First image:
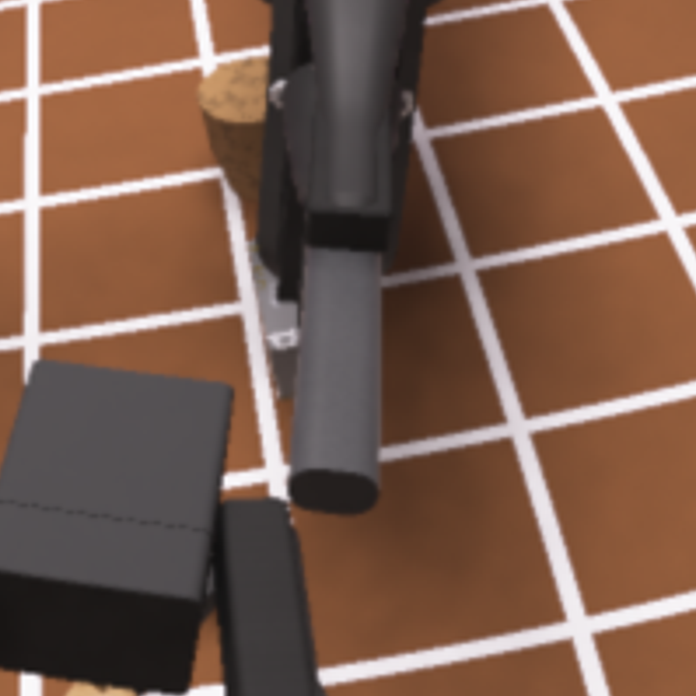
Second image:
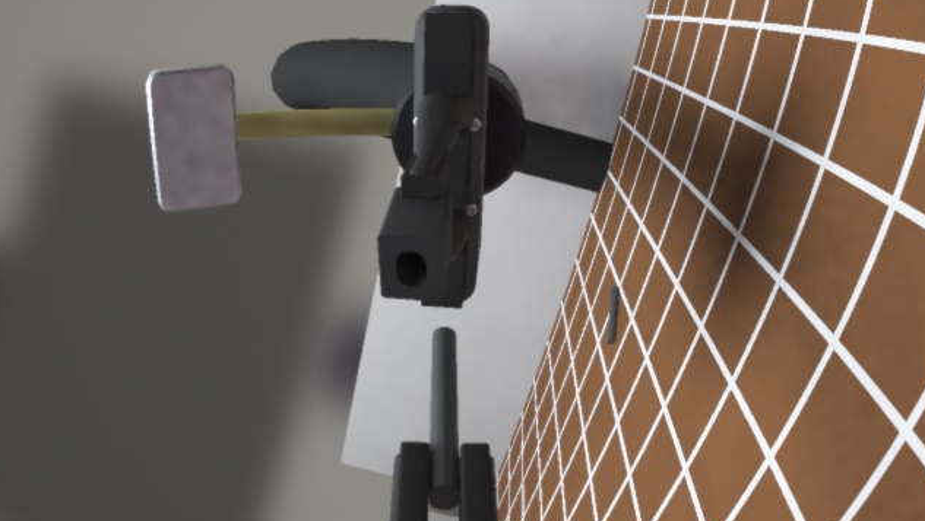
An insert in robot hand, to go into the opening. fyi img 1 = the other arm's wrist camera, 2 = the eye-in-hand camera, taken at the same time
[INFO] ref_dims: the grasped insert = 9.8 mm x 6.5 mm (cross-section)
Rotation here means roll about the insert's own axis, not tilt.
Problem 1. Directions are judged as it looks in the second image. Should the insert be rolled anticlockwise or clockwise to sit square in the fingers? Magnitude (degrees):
clockwise, 3.3°
